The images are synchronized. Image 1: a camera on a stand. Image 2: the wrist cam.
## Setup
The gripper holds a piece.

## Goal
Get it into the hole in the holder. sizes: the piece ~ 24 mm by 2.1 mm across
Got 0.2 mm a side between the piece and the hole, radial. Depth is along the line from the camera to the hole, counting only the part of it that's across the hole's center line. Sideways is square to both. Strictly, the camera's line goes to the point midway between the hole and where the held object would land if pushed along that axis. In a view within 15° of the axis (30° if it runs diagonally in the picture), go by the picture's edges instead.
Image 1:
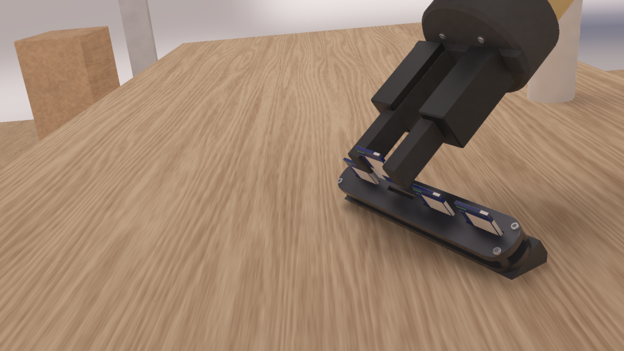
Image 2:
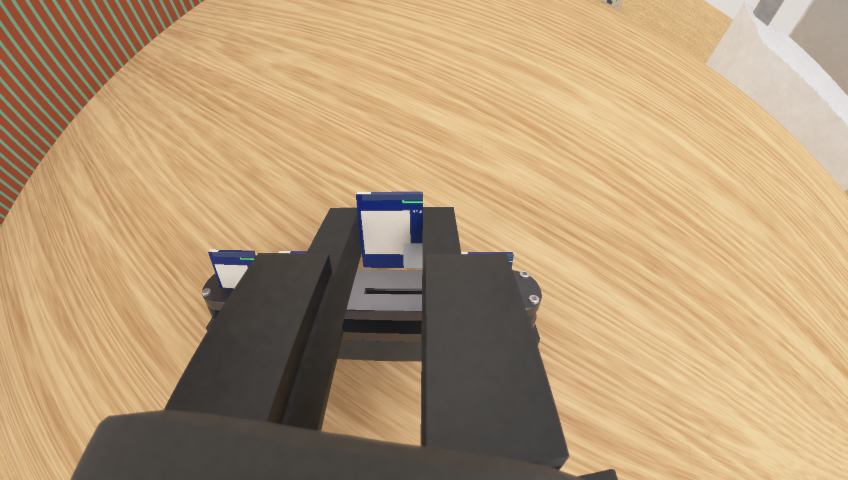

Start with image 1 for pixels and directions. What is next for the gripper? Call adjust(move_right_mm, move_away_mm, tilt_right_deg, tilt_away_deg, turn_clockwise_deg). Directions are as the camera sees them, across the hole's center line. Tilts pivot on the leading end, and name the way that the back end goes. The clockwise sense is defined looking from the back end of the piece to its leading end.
adjust(0.0, 0.0, 0, 0, 0)
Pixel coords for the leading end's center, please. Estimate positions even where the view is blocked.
(391, 180)
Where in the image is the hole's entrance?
(400, 192)
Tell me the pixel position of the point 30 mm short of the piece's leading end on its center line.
(368, 152)
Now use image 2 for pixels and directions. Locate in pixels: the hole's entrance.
(394, 291)
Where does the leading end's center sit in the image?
(393, 266)
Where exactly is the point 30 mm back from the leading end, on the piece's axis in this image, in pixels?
(389, 197)
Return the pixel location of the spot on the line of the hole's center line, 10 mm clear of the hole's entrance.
(393, 272)
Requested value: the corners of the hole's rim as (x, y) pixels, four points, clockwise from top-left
(366, 289), (423, 289), (423, 293), (365, 292)
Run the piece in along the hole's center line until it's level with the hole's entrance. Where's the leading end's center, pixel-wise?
(394, 291)
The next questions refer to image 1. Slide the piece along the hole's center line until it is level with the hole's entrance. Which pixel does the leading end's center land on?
(400, 192)
